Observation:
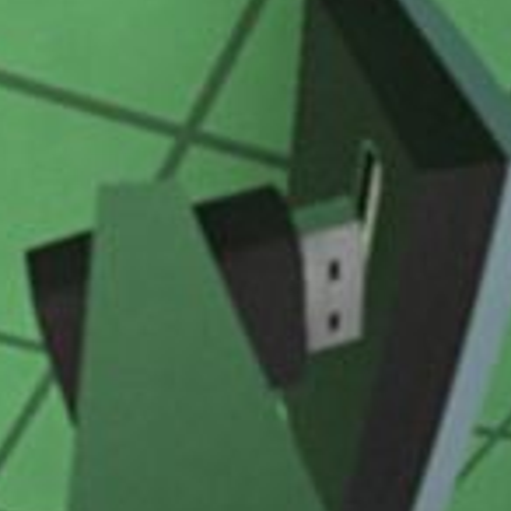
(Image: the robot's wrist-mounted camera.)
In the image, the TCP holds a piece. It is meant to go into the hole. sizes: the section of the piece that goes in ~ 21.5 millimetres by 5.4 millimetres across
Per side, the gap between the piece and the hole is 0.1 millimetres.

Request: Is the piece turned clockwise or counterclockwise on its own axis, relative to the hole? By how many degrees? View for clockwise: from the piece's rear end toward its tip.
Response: 9.1° clockwise

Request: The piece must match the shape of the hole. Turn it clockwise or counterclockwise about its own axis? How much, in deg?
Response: 9.1° counterclockwise

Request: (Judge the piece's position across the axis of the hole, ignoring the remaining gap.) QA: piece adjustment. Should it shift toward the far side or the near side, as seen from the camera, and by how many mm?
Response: Far side, 11.9 mm

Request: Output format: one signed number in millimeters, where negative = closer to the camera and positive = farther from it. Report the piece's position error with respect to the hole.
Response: -11.9

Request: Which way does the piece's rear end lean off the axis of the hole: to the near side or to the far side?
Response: far side

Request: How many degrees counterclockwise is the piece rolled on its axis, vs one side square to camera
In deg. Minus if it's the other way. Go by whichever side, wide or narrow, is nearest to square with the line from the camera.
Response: 35.8

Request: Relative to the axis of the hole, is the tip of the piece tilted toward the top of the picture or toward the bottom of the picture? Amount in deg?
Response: 9.7° up

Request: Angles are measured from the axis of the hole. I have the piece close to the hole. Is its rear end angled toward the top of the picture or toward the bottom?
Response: Bottom

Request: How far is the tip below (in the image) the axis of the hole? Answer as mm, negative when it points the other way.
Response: 4.9

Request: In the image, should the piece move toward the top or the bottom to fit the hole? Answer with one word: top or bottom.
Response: top
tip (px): [355, 269]
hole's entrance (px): [362, 226]
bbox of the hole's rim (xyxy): [346, 146, 378, 300]
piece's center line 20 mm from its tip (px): [179, 318]
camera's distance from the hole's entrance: 13.7 cm
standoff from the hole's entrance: 4.8 mm
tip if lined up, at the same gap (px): [324, 230]
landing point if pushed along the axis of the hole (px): [396, 264]
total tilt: 10.8°
